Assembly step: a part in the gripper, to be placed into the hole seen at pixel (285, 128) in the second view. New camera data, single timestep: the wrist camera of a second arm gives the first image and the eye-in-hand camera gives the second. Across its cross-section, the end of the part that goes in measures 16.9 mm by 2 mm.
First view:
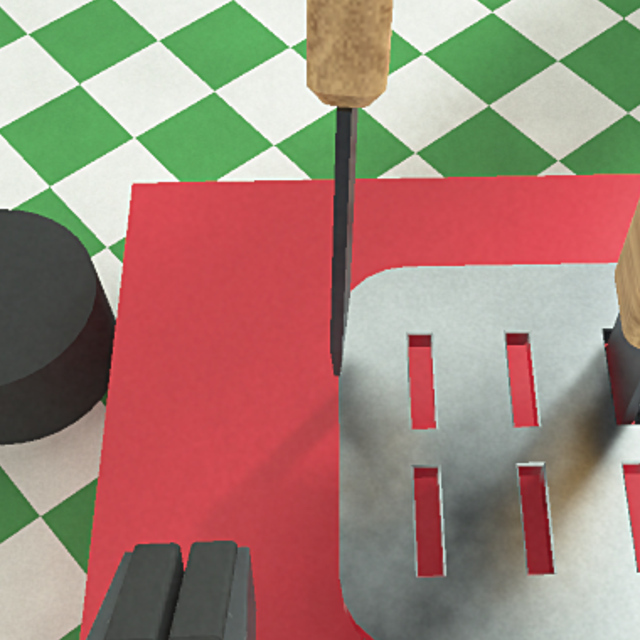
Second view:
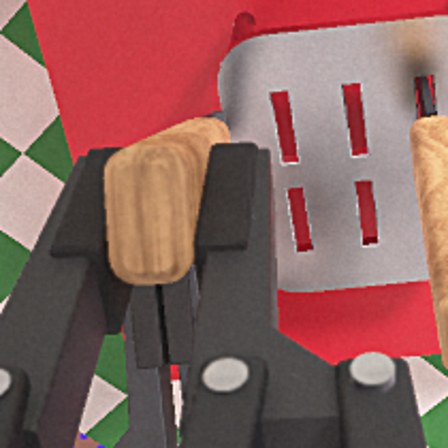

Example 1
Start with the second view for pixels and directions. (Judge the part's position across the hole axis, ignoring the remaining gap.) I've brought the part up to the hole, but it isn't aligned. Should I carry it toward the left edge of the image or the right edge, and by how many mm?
The right edge, 13 mm
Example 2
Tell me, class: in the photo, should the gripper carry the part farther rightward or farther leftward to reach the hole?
It should carry it farther rightward.
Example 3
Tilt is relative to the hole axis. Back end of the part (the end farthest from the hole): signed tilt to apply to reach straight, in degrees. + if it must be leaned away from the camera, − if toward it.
23°
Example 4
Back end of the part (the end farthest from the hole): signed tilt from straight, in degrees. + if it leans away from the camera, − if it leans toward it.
-23°
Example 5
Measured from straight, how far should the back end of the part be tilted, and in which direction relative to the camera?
23°, away from the camera
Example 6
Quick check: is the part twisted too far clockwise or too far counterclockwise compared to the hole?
clockwise
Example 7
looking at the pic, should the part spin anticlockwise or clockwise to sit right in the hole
anticlockwise
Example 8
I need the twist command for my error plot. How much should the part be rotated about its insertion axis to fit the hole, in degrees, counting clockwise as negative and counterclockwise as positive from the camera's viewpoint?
5°
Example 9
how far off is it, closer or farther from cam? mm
farther, 4 mm
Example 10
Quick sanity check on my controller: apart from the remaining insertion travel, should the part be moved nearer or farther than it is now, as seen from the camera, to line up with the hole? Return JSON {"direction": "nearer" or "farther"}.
{"direction": "nearer"}
